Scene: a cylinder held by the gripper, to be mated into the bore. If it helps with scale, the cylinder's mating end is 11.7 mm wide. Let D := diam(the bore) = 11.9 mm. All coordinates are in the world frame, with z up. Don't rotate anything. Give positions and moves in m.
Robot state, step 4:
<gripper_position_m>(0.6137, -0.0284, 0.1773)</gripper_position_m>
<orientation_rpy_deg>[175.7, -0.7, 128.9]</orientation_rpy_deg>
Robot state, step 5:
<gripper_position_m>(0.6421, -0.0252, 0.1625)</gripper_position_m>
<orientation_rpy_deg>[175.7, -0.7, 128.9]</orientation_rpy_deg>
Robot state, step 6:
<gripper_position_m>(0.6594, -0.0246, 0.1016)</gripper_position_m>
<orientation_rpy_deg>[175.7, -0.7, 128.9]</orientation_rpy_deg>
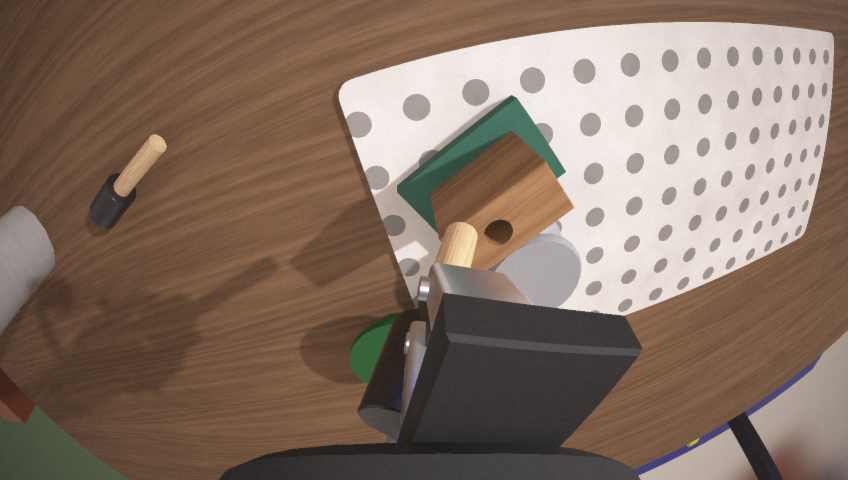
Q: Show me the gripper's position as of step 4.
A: (0.6137, -0.0284, 0.1773)
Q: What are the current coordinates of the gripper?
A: (0.6594, -0.0246, 0.1016)
